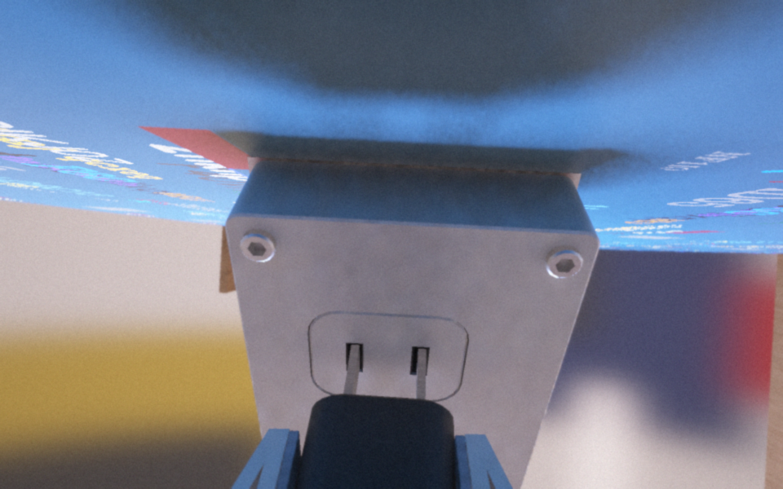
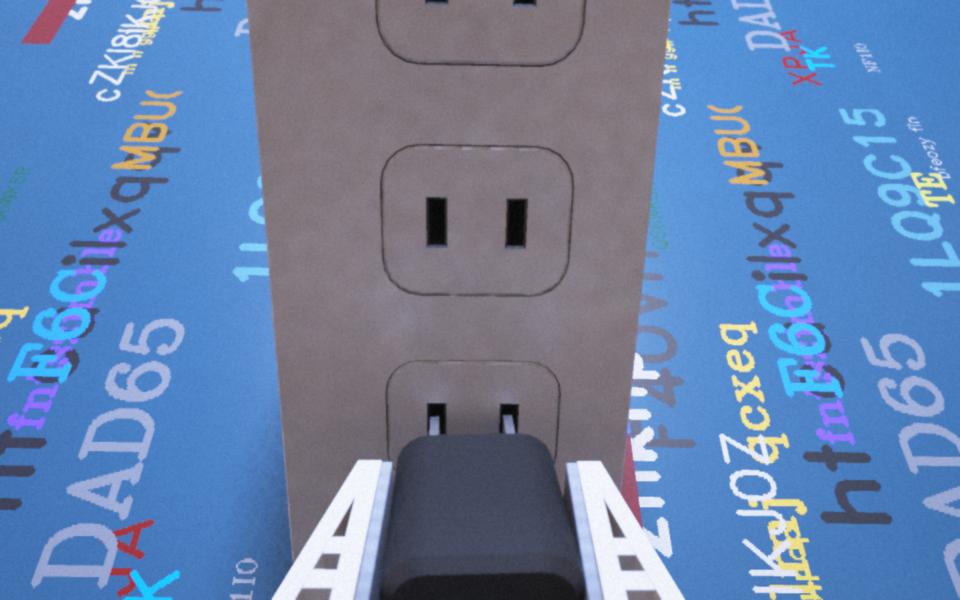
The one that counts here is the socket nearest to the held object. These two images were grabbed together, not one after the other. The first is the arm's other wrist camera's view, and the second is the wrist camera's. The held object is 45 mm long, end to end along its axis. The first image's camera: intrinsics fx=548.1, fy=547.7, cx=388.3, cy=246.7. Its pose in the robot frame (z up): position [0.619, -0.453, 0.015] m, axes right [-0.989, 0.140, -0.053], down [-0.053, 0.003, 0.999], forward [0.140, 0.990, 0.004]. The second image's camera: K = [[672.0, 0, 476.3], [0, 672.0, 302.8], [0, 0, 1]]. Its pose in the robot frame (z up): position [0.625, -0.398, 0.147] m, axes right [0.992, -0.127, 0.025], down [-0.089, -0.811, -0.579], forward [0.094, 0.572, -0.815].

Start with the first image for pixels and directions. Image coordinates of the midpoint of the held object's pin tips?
x=388, y=356
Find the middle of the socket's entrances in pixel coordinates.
x=387, y=359
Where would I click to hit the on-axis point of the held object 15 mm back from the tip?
x=382, y=422
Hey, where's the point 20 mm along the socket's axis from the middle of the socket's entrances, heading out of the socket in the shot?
x=381, y=450
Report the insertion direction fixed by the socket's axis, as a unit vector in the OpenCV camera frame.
[0.04, -0.59, 0.81]
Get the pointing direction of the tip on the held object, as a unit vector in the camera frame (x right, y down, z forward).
[0.07, -0.59, 0.80]
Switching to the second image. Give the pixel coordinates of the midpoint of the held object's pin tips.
x=471, y=431
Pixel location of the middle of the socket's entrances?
x=472, y=424
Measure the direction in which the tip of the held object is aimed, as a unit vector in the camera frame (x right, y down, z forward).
[-0.04, -0.32, 0.95]
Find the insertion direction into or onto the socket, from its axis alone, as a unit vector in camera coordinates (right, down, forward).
[-0.02, -0.32, 0.95]
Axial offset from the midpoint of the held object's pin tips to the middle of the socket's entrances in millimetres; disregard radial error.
0.3 mm
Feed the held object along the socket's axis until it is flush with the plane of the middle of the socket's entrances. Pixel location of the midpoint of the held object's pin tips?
x=471, y=430
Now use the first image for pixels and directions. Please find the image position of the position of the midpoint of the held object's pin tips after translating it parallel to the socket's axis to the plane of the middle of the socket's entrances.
x=388, y=355
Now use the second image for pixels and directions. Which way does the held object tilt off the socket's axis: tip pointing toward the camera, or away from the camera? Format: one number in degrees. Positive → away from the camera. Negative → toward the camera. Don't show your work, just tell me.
0
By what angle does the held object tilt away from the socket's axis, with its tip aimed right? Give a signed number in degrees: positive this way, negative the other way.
-1
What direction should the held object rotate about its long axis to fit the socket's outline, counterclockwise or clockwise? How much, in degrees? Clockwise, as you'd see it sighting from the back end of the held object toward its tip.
1° clockwise
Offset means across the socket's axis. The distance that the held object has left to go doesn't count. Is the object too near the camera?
No
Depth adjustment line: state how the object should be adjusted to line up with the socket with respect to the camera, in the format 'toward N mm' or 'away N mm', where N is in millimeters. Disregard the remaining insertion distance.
toward 1.2 mm
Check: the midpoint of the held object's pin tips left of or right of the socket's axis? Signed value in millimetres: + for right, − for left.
-0.3
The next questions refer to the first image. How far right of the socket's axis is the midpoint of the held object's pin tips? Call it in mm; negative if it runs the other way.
0.3
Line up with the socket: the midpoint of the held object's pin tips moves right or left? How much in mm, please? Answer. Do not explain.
0.3 mm left
